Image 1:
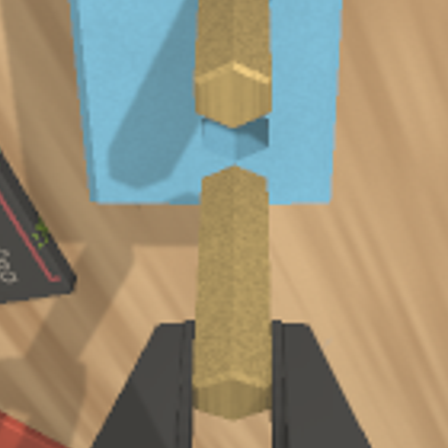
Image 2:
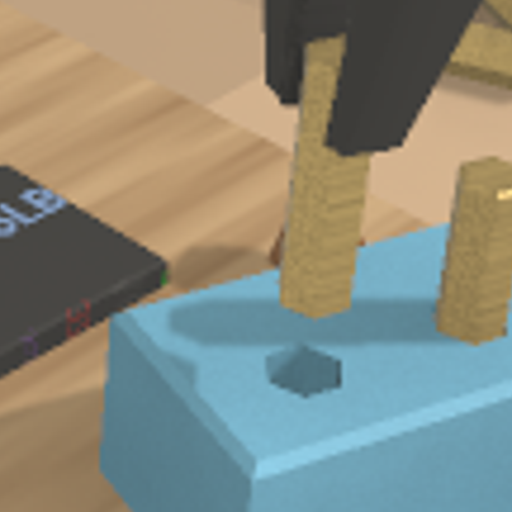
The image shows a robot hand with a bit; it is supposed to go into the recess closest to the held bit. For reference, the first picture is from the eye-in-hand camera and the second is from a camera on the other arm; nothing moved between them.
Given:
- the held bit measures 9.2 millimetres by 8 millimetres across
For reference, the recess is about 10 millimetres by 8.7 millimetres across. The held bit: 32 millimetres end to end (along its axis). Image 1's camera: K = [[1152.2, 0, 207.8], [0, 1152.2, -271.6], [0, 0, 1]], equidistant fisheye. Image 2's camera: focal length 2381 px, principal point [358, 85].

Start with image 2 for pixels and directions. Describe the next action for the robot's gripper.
It's lined up and straight, so slide it straight in.
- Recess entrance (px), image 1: [235, 133]
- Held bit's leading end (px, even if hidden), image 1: [234, 188]
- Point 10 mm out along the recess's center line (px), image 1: [234, 187]
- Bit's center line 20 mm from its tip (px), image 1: [233, 312]
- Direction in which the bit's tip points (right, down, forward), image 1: [0.02, -0.37, 0.93]
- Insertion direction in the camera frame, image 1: [0.02, -0.37, 0.93]
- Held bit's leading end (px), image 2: [313, 298]
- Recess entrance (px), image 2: [303, 370]
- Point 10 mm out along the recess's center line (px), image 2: [313, 300]
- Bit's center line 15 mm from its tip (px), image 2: [327, 188]
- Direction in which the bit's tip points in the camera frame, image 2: [-0.12, 0.86, 0.50]
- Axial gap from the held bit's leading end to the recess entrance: 10.3 mm
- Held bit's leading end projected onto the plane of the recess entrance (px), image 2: [303, 370]
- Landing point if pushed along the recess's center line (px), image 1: [235, 133]

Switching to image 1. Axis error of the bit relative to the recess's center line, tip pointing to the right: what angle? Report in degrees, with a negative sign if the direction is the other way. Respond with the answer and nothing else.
0
